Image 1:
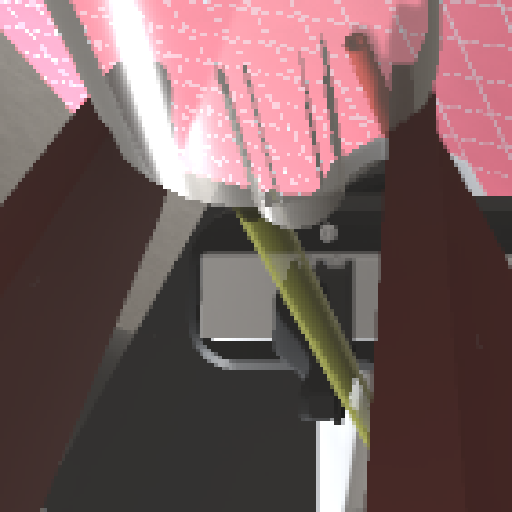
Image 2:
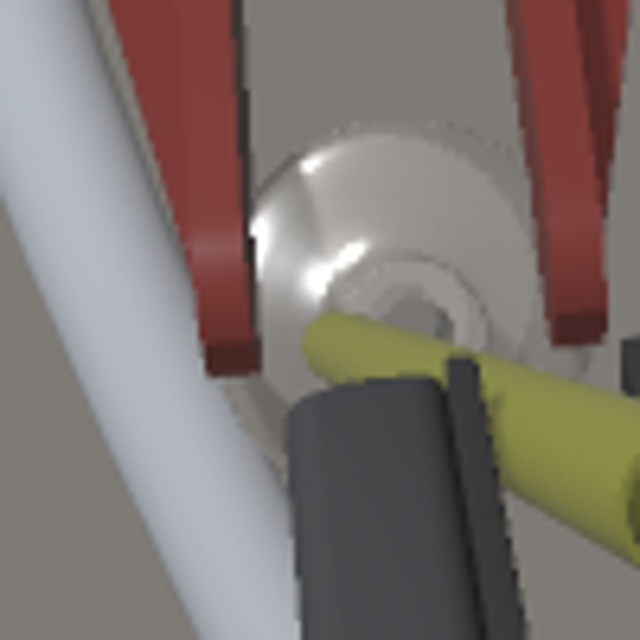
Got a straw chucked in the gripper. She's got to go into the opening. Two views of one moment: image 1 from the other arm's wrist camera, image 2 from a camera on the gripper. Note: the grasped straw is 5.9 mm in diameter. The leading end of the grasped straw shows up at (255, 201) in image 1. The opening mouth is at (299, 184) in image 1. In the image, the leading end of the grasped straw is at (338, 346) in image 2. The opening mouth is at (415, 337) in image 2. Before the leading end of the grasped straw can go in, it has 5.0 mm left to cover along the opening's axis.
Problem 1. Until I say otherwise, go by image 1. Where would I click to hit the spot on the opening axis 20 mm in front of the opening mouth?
(312, 244)
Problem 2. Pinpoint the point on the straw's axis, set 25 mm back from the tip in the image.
(291, 272)
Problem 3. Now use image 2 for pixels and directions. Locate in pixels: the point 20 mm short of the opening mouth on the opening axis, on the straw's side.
(425, 353)
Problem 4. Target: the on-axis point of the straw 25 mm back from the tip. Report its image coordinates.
(374, 362)
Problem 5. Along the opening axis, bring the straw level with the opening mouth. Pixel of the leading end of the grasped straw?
(337, 342)
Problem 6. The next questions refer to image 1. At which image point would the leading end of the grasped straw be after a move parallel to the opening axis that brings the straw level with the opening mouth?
(250, 185)
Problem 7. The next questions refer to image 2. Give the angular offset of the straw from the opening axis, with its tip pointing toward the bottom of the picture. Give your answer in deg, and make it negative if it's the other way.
1
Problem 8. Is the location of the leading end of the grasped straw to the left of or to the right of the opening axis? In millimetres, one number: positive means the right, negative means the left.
-6.5
